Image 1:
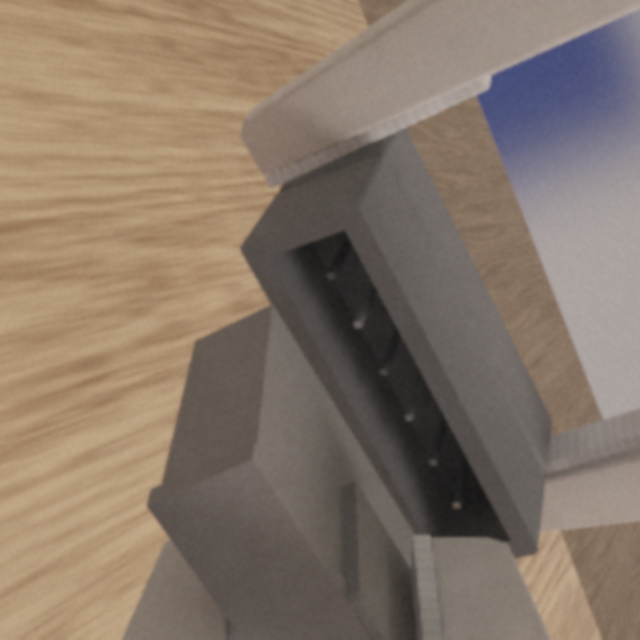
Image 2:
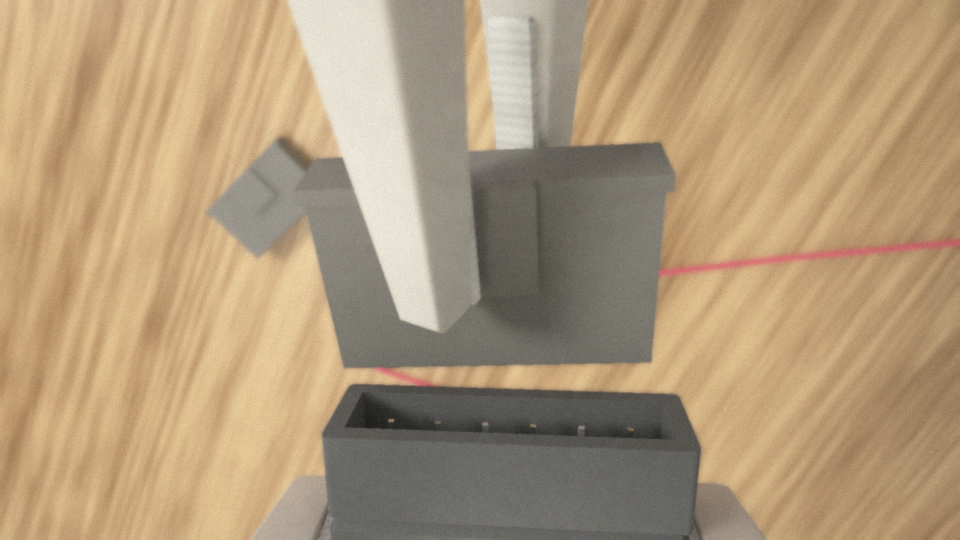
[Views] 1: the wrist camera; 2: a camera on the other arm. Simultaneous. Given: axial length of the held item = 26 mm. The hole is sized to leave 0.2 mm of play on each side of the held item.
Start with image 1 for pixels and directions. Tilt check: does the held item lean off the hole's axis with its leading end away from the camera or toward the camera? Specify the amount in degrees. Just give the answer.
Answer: 8° away
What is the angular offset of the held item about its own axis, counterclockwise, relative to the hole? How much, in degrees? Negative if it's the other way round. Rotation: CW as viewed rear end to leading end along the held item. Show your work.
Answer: Across its leading end, its midline runs from (292, 487) to (367, 455)
Matched to the hole, that would run from (292, 487) to (367, 456)
So it's rolled about 1° counterclockwise
Answer: 1
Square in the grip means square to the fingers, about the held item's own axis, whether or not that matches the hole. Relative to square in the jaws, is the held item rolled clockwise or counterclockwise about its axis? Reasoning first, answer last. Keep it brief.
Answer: Across its leading end, its midline runs from (292, 487) to (367, 455)
Square in the fingers, that would run from (287, 471) to (371, 471)
So it's rolled about 28° counterclockwise
Answer: Counterclockwise
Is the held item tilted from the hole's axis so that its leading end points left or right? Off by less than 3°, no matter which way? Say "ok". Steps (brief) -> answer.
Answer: Leading end at (329, 471)
20 mm back along its center line: (329, 618)
If it were straight, that would be at (271, 625)
The difference has a component of 53.0 px right
At about 12.01 px/mm, that's 53.0 / 12.01 = 4.4 mm
Its rear end leans asin(4.4 / 20) = 13° that way, so its leading end points left
Answer: Left
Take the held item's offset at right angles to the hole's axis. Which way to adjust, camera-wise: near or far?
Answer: Near.
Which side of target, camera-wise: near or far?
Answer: Far.
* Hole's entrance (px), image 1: (393, 403)
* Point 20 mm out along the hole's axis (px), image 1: (347, 542)
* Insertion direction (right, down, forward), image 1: [0.28, -0.44, 0.85]
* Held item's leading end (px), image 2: (495, 346)
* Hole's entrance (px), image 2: (509, 414)
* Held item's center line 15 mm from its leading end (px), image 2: (488, 248)
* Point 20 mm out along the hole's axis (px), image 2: (510, 260)
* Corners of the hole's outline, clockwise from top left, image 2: (362, 391), (663, 401), (677, 439), (344, 427)
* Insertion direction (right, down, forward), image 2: [0.01, 0.95, 0.30]
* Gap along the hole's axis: 6.1 mm
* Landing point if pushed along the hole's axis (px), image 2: (495, 387)
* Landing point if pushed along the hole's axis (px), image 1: (343, 434)
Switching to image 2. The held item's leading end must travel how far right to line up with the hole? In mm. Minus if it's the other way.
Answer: 1.7
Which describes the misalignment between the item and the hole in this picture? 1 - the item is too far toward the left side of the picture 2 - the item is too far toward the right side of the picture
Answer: 1
